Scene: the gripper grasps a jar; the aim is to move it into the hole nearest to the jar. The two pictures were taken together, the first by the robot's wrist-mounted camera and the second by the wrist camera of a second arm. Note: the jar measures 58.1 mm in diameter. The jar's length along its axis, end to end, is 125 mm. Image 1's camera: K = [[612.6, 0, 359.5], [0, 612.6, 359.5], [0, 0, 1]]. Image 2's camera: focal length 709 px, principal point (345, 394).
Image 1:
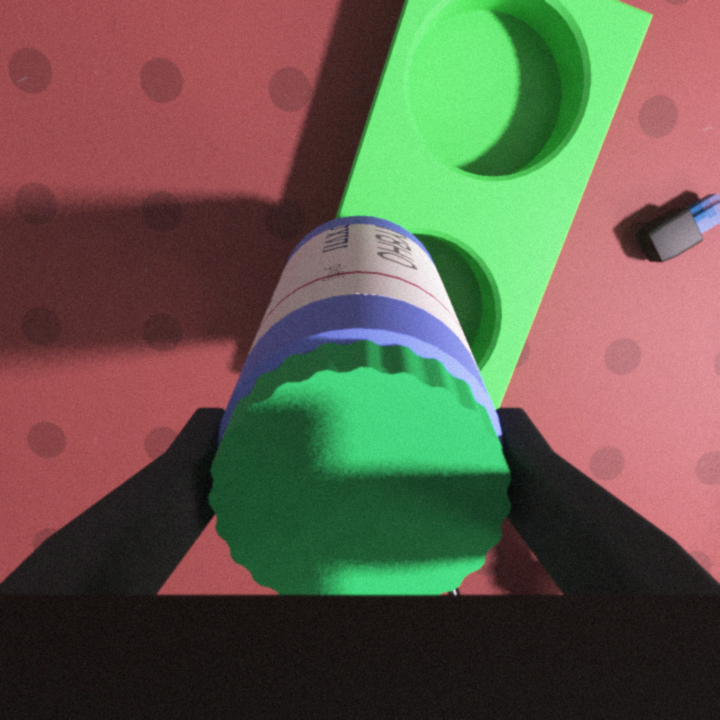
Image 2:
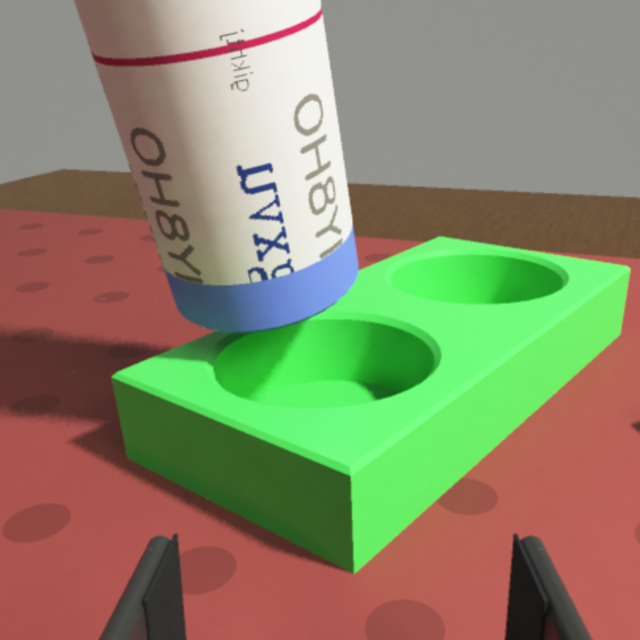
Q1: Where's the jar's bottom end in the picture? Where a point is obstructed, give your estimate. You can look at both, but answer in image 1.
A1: (360, 293)
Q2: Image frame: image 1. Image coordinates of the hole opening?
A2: (414, 318)
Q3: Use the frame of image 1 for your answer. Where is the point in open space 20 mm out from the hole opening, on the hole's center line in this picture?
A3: (421, 325)
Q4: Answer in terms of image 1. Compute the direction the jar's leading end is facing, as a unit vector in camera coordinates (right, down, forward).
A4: [0.00, -0.41, 0.91]
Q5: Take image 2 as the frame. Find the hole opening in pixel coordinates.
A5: (323, 352)
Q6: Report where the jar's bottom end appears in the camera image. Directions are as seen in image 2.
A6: (268, 285)
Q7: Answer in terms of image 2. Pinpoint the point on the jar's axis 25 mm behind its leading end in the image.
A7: (250, 210)
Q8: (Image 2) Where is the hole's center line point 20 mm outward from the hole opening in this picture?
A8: (320, 289)
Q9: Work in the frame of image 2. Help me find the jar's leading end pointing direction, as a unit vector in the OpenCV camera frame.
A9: [0.14, 0.78, 0.61]
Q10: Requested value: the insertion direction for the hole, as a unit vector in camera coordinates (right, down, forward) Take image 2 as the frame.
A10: [0.03, 0.89, 0.46]
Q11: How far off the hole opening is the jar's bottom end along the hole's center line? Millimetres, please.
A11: 16 mm
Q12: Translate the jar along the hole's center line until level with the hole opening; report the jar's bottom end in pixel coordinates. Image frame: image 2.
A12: (271, 331)
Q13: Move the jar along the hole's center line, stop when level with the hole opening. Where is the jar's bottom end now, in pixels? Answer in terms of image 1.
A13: (358, 289)
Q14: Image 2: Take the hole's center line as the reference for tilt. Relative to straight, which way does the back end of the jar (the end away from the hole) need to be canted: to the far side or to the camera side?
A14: Far side
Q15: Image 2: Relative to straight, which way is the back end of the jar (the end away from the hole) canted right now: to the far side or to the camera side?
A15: Camera side
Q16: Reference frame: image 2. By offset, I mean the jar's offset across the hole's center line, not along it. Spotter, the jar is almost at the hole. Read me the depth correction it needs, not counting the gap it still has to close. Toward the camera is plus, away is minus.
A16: +20 mm
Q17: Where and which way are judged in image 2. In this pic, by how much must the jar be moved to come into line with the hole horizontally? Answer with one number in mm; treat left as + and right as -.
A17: -16 mm
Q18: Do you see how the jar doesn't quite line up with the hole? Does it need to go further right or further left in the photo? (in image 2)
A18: It needs to go further right.
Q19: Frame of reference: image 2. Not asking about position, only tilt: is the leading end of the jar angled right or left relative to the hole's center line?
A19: right
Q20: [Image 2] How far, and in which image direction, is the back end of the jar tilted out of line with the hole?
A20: 7° to the left
